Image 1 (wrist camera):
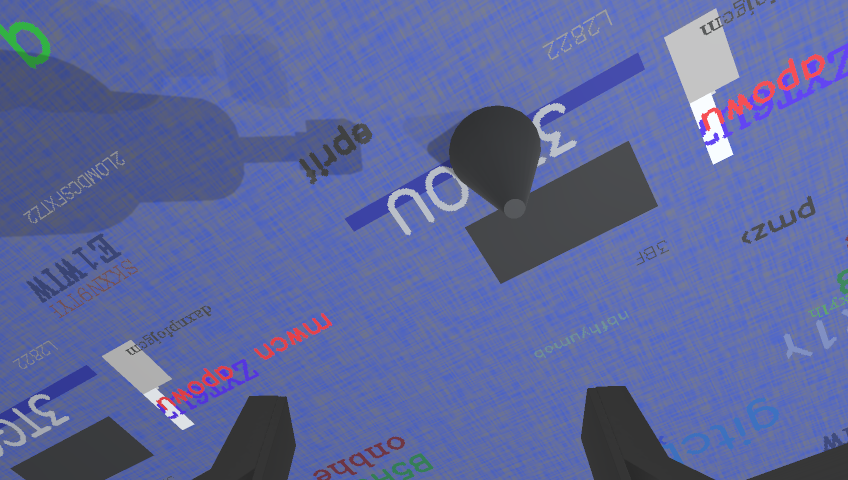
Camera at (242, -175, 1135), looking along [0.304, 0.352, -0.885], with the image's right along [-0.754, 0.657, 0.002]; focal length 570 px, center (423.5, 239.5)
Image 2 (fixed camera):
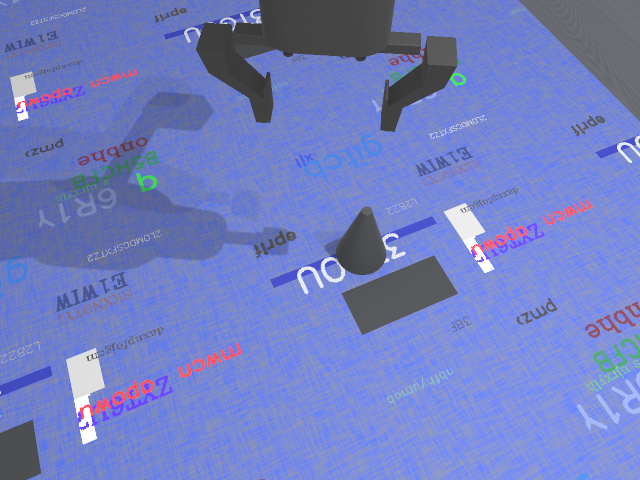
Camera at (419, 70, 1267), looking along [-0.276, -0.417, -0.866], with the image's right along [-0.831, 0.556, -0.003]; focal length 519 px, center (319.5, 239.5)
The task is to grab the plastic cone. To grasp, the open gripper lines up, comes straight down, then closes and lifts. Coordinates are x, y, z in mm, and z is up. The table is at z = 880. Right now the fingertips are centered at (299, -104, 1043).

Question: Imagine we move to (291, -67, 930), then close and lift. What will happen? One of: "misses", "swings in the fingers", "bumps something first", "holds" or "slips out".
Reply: misses

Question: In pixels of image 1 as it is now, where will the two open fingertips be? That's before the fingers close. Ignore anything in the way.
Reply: (428, 255) and (582, 250)

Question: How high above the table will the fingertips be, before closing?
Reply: 50 mm

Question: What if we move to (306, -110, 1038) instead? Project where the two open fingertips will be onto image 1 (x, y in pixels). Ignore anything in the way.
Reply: (254, 403) and (534, 396)

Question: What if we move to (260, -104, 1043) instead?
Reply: (427, 323) and (751, 314)

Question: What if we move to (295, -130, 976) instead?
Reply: (282, 202) and (490, 195)

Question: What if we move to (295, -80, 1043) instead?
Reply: (381, 469) and (657, 462)
